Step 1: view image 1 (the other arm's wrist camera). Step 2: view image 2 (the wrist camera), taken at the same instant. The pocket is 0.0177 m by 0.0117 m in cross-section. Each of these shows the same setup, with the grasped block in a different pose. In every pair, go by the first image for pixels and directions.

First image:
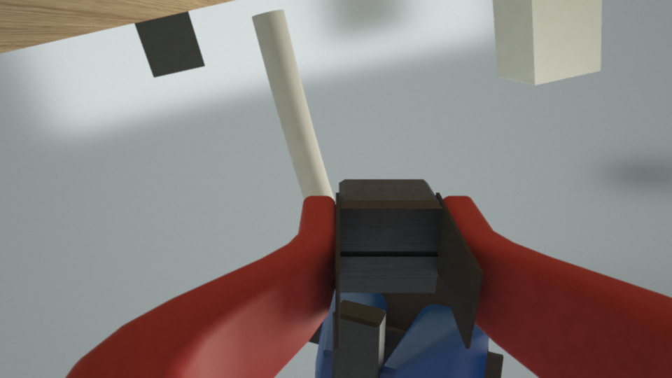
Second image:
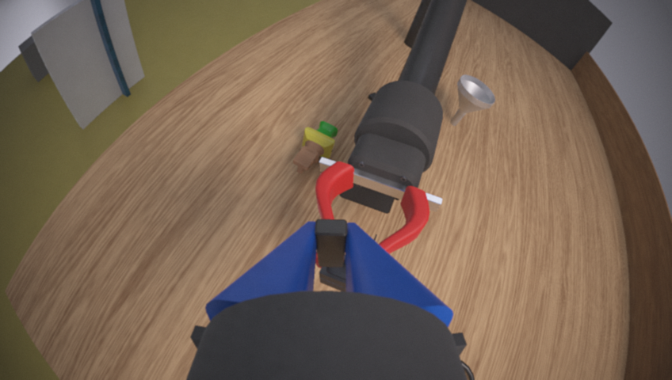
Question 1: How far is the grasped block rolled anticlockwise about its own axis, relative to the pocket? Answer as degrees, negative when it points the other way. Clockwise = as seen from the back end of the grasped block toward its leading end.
22
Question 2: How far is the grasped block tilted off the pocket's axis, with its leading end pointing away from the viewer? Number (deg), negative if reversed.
0
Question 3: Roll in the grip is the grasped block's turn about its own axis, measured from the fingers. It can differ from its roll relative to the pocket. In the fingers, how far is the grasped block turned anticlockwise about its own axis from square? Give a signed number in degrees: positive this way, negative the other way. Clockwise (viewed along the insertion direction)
0
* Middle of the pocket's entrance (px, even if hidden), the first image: [383, 273]
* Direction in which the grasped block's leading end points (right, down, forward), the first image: [0.00, -0.94, -0.35]
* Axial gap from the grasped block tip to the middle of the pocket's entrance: 14.3 mm

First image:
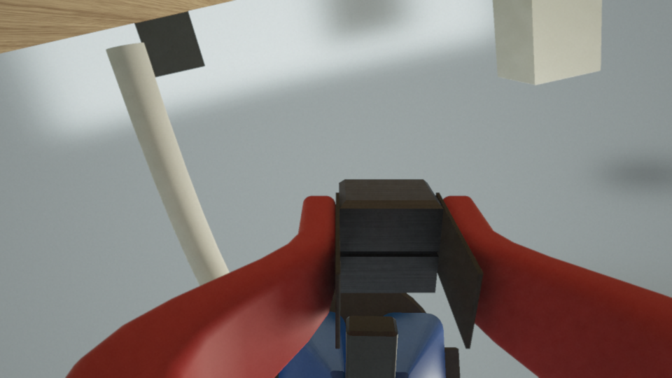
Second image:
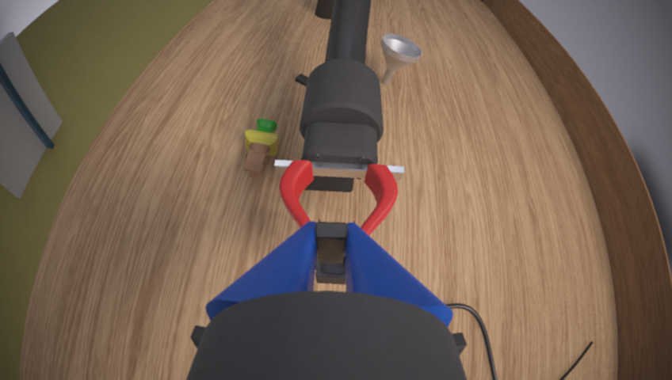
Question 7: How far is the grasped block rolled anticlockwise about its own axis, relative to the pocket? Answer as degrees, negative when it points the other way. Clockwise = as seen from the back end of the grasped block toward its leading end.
2
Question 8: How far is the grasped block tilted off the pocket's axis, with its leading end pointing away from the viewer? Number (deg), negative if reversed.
0
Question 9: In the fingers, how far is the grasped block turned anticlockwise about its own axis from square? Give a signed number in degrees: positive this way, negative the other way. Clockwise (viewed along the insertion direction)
0
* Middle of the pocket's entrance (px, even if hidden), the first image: [383, 273]
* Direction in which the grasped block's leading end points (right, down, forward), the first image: [0.00, -0.94, -0.35]
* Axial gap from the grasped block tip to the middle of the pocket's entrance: 16.1 mm

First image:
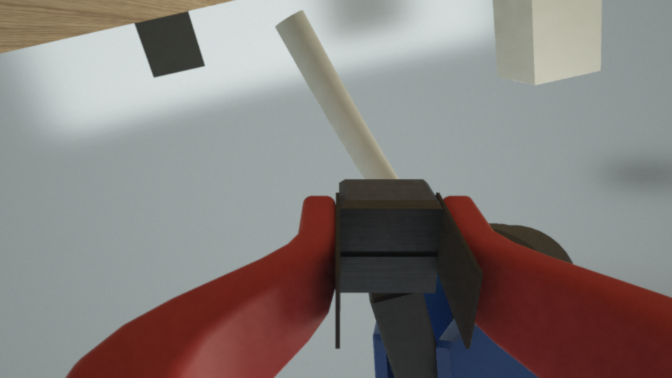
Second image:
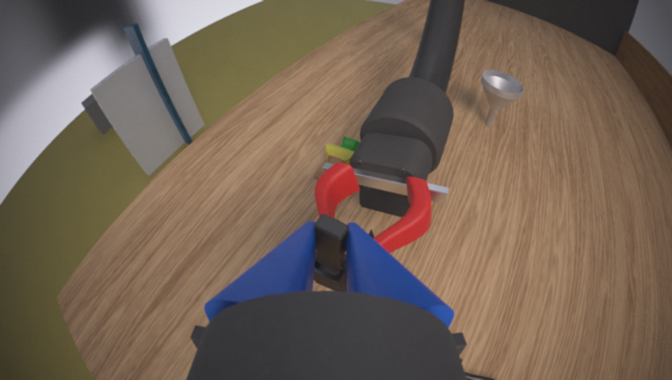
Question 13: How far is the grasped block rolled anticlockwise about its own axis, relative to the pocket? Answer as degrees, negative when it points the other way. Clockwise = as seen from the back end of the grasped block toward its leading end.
0
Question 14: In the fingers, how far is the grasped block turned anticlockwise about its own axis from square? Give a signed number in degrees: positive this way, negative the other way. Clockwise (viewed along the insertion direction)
-28
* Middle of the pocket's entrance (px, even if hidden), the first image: [383, 273]
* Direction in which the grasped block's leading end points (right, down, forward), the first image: [-0.29, -0.90, -0.31]
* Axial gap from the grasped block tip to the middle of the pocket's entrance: 4.3 mm
